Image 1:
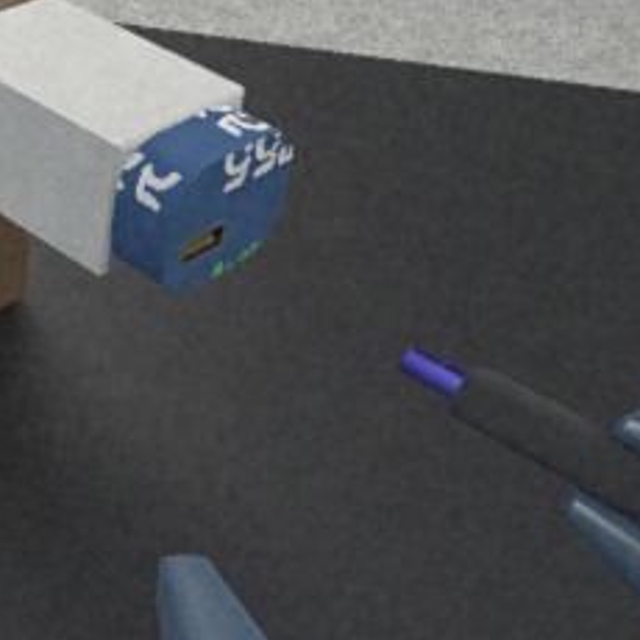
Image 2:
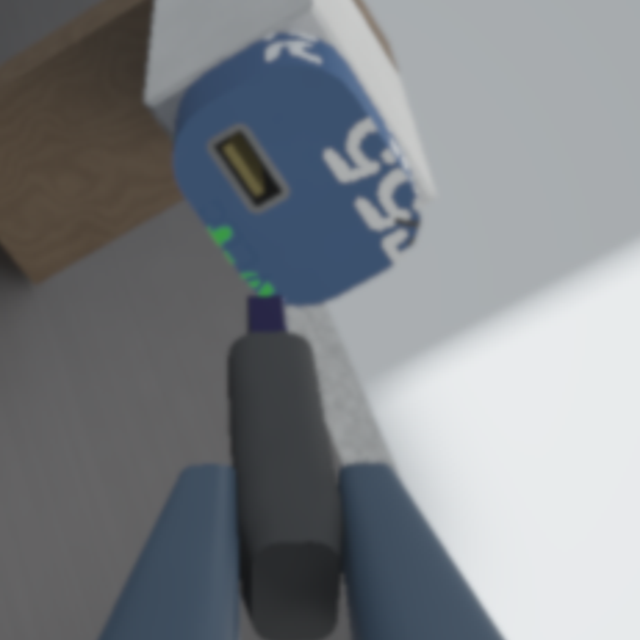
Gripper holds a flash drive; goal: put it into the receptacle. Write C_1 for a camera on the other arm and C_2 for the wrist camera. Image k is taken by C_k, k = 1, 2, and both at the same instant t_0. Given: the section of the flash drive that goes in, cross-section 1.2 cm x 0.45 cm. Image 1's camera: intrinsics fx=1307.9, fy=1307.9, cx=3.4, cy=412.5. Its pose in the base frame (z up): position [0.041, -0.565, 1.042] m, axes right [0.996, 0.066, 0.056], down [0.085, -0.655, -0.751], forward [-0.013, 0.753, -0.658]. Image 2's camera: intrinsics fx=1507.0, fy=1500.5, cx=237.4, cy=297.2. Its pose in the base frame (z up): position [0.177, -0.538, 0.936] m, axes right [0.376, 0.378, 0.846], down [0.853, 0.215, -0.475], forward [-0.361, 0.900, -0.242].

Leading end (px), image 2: [264, 336]
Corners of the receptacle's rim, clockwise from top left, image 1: [185, 244], [224, 223], [220, 243], [181, 265]
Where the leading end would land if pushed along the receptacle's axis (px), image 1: [206, 240]
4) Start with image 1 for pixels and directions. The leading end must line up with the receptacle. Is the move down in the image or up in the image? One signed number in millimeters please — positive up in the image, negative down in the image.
-0.9
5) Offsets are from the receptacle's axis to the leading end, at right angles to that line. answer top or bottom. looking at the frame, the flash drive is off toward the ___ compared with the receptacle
top
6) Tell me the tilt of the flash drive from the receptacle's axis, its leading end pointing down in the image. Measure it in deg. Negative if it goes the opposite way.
1
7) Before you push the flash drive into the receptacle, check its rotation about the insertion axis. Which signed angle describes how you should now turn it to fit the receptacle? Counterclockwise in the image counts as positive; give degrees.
+32°
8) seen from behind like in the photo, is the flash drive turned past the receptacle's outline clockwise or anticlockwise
clockwise
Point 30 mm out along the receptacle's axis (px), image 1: [318, 310]
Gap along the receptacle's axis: 51.8 mm
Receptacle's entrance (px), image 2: [248, 169]
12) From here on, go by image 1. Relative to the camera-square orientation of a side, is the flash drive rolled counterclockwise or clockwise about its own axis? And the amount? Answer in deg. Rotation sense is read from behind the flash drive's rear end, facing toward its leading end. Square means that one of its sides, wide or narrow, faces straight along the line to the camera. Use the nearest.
5° counterclockwise
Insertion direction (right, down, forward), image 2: [-0.01, -0.48, 0.88]
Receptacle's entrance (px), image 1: [203, 243]
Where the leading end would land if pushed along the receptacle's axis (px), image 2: [254, 170]
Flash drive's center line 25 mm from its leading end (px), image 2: [277, 443]
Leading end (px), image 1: [414, 360]
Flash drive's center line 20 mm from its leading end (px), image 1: [508, 412]
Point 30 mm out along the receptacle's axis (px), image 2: [253, 256]
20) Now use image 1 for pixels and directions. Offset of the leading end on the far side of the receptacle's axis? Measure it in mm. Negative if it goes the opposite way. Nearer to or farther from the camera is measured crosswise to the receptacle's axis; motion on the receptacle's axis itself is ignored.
0.2
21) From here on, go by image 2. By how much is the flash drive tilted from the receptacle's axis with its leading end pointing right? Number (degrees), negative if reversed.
-2
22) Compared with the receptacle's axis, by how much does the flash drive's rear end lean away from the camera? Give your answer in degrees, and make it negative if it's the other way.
-2
